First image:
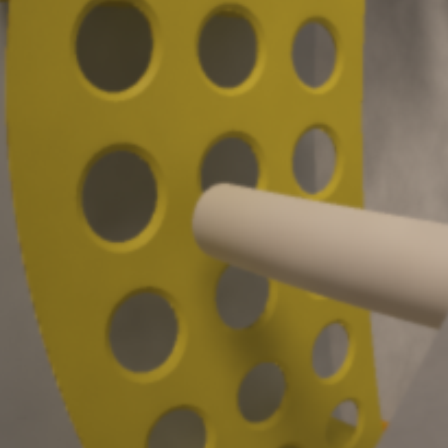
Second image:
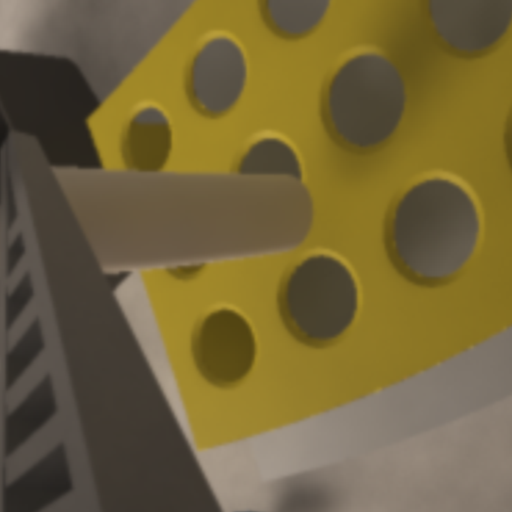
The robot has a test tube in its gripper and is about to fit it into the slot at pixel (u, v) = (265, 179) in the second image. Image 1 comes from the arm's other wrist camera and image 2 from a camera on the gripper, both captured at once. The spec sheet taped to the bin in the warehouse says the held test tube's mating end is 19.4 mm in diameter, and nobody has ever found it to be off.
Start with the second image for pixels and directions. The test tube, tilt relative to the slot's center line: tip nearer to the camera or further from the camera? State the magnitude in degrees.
Further, 1°

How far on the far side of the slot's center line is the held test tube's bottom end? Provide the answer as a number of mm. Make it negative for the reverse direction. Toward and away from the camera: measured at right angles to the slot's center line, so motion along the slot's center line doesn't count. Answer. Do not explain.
-14

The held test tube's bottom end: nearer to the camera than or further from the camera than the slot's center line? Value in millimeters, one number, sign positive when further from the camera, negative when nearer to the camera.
-14

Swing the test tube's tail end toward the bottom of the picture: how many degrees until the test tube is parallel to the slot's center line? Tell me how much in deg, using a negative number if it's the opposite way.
+2

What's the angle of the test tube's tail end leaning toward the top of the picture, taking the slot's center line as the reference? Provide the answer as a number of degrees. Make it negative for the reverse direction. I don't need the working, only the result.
+2

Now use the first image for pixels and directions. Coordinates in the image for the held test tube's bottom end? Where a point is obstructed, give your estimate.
[220, 220]

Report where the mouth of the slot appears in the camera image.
[234, 176]

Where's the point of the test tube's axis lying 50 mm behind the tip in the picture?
[370, 260]

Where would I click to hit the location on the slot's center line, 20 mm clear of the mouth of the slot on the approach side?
[277, 183]

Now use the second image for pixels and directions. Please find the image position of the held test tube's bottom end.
[283, 213]

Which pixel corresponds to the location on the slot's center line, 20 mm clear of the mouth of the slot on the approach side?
[219, 182]

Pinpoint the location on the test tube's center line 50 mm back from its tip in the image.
[137, 220]

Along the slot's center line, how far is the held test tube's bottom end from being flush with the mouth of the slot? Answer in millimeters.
12 mm

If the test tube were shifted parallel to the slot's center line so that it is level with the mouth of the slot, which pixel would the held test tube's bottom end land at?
[308, 209]

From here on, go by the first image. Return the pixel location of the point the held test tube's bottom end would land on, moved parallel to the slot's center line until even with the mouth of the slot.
[197, 214]

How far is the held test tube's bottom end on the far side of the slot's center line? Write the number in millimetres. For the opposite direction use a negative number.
-11
